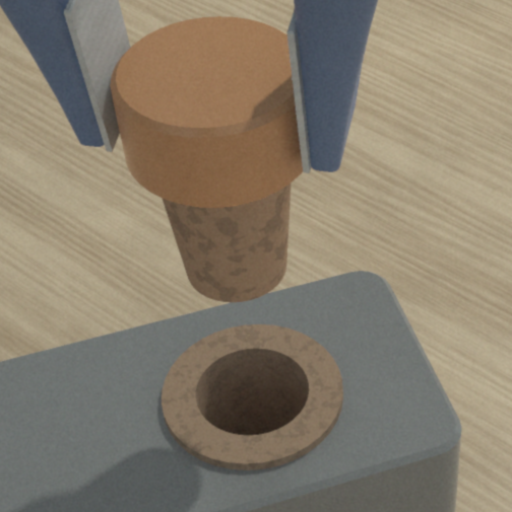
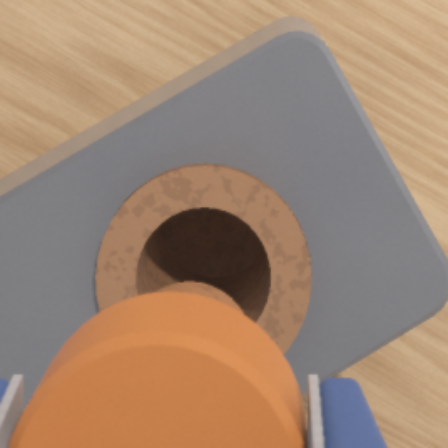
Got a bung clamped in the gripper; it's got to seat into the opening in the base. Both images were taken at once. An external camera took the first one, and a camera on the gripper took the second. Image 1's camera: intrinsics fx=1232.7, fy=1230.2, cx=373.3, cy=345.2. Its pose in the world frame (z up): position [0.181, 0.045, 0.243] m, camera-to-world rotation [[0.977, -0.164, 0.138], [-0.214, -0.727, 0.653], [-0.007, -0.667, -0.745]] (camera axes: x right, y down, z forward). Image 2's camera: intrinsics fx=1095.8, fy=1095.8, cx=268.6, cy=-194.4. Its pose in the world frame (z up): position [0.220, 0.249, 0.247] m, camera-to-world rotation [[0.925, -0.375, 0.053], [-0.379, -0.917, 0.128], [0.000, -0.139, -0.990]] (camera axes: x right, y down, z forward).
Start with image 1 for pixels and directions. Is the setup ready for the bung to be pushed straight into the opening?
Yes. It's lined up and straight, so slide it straight in.
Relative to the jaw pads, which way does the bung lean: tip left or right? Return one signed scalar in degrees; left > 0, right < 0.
0
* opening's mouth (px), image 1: (252, 390)
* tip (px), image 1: (236, 266)
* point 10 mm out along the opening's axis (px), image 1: (248, 357)
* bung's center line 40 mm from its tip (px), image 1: (212, 81)
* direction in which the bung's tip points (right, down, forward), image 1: [0.01, 0.67, 0.74]
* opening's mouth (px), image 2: (203, 277)
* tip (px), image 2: (188, 350)
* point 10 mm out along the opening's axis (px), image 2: (199, 295)
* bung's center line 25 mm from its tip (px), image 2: (171, 427)
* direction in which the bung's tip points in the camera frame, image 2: [0.01, 0.14, 0.99]
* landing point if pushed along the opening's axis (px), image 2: (203, 277)
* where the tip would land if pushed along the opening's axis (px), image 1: (252, 390)
